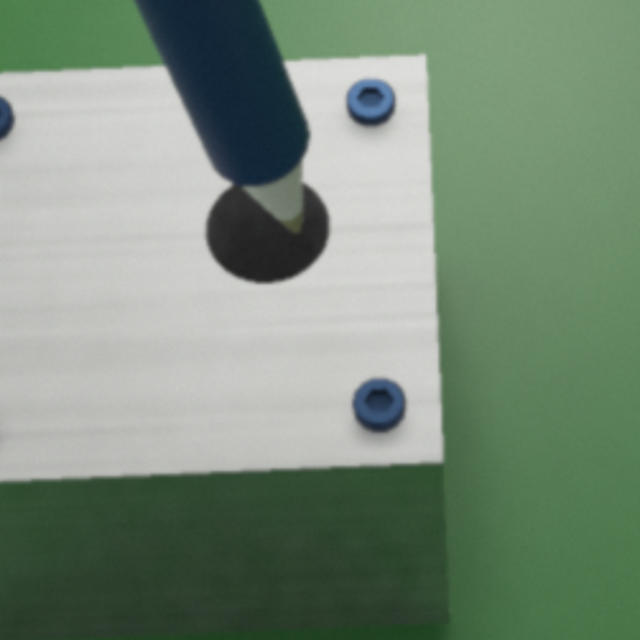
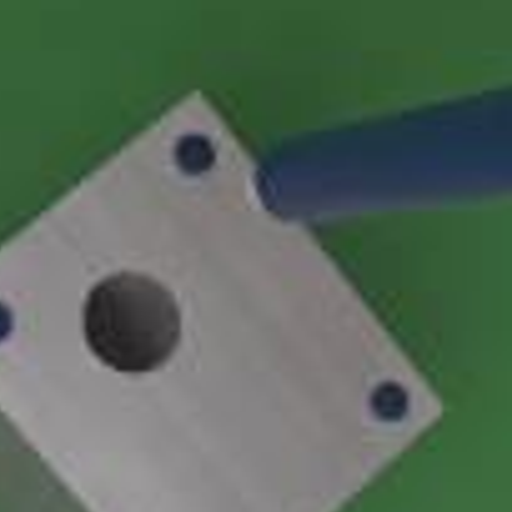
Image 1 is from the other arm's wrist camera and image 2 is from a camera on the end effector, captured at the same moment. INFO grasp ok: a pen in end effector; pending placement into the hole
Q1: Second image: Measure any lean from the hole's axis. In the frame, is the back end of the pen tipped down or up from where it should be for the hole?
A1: down

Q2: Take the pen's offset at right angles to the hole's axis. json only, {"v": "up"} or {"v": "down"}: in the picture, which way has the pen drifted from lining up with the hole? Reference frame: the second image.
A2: {"v": "up"}

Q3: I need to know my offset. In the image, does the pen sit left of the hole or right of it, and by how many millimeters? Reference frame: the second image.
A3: Right of it, 6 mm

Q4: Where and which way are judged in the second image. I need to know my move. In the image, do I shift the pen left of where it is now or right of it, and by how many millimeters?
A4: Left of it, 6 mm

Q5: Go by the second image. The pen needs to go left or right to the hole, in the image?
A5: Left

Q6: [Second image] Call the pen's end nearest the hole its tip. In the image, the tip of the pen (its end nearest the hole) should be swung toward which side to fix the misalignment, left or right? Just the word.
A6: right

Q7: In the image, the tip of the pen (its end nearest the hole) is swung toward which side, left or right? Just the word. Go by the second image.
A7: left
